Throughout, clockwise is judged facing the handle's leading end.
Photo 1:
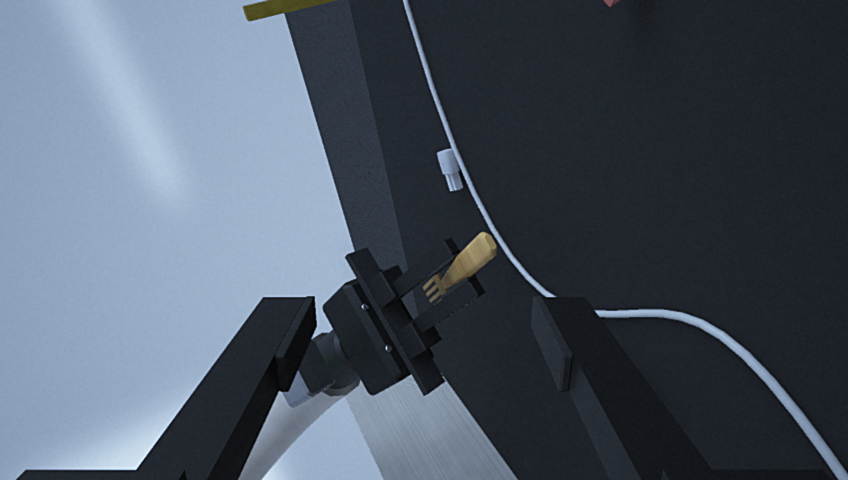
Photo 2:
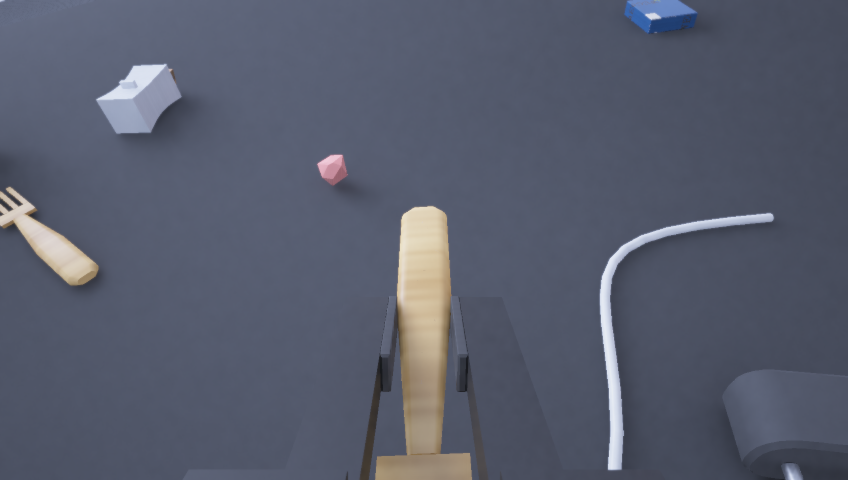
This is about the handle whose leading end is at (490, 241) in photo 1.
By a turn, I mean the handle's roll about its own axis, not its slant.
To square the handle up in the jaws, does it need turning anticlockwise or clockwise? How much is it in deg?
anticlockwise, 4 deg
